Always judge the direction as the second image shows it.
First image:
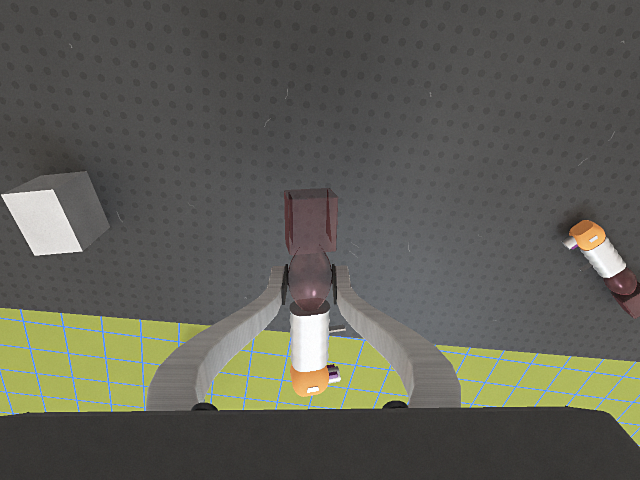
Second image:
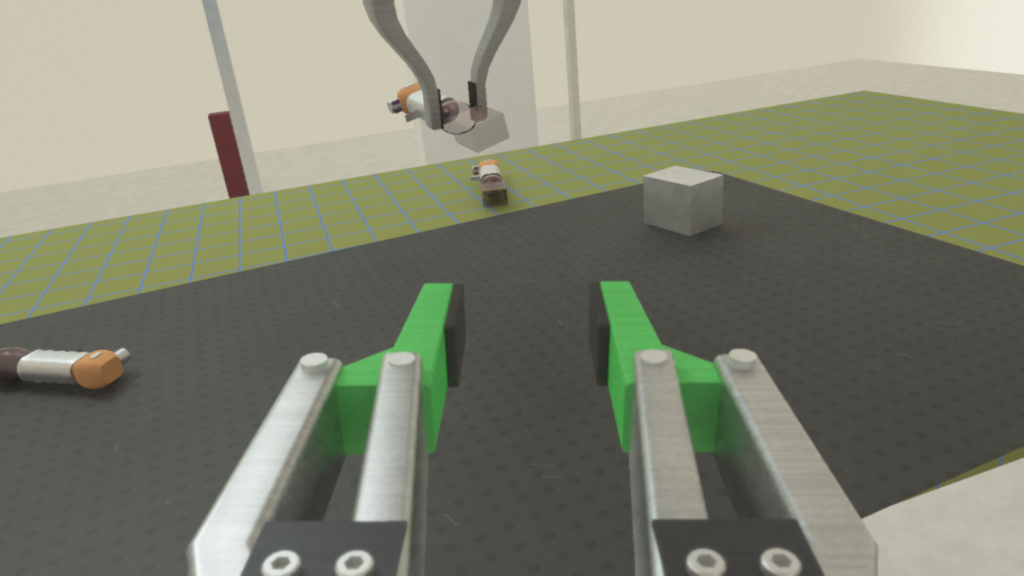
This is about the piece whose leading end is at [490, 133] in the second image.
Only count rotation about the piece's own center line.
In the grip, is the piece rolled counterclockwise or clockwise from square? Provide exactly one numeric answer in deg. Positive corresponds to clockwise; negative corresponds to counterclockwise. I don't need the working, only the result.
-13

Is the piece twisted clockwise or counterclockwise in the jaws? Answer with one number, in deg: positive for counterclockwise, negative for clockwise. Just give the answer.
+13
